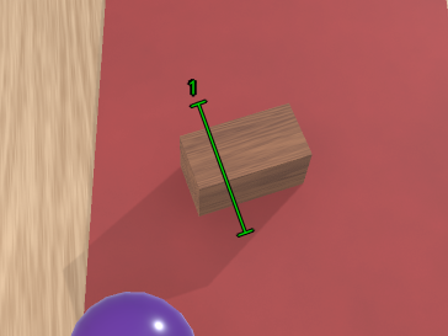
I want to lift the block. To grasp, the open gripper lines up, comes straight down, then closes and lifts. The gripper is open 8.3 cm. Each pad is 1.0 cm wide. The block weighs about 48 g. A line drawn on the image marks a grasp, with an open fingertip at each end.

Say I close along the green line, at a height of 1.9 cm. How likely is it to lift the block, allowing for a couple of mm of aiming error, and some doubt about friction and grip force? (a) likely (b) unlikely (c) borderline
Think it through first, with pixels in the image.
Open fingertips: (198, 103) and (245, 232)
Way in: clear.
The fingers overlap it by 1.9 cm from their tips.
Width at the pads: 3.2 cm
Once gripped, the pads press on it head-on.
Weight: about 48 g
Center of mass: (243, 160), 1.3 cm horizontally from the middle of where it's gripped
The pads can hold that.
Answer: a
